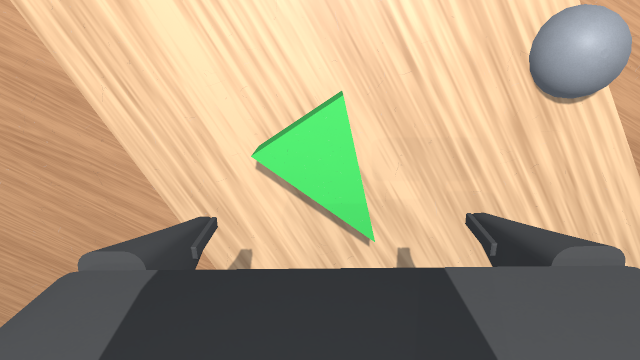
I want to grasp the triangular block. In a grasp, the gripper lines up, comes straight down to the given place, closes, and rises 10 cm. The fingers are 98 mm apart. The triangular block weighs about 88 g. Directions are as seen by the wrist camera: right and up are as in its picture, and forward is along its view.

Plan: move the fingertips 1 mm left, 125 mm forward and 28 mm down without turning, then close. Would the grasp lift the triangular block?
No

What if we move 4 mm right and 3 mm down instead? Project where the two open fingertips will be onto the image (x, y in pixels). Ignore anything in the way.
(226, 230) and (474, 226)

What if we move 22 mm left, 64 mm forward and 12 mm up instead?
(209, 187) and (382, 184)

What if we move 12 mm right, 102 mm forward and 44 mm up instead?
(276, 139) and (424, 136)

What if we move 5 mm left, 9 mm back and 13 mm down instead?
(196, 257) and (459, 254)
